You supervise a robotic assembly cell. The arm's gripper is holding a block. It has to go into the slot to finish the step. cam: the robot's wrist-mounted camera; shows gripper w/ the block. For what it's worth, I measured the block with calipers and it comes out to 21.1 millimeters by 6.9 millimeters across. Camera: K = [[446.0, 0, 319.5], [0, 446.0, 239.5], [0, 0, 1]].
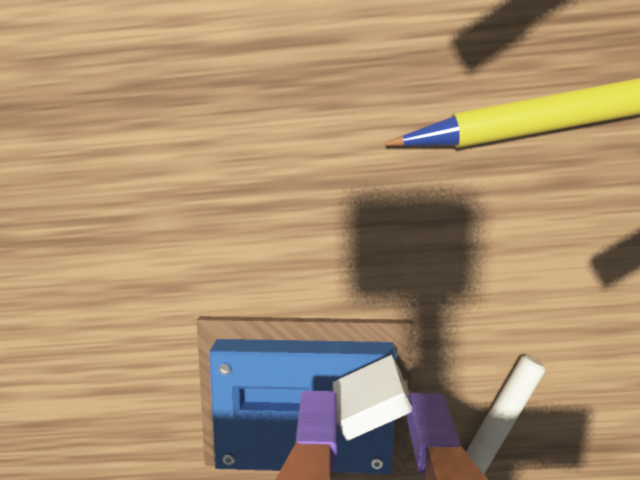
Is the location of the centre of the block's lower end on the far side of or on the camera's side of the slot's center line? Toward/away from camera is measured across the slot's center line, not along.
Camera's side

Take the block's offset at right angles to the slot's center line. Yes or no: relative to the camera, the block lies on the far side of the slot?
No

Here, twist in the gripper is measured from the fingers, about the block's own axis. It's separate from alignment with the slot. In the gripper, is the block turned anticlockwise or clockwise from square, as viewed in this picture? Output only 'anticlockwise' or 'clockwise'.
anticlockwise

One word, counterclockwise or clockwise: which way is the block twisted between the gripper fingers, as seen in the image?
counterclockwise

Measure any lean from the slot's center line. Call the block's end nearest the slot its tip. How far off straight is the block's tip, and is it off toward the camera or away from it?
5°, toward the camera

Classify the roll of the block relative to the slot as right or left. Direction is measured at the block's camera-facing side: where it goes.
Left

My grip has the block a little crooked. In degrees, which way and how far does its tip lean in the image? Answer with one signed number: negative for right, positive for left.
4°

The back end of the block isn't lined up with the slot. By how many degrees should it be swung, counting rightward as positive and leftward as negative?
-4°
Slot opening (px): (271, 403)
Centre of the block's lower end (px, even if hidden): (366, 375)
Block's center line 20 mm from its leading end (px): (375, 417)
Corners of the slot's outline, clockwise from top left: (237, 391), (304, 392), (304, 414), (238, 413)
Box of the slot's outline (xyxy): [237, 391, 304, 414]
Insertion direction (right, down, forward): [0.03, -0.21, 0.98]
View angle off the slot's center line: 33°
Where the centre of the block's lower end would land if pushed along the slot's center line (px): (365, 370)
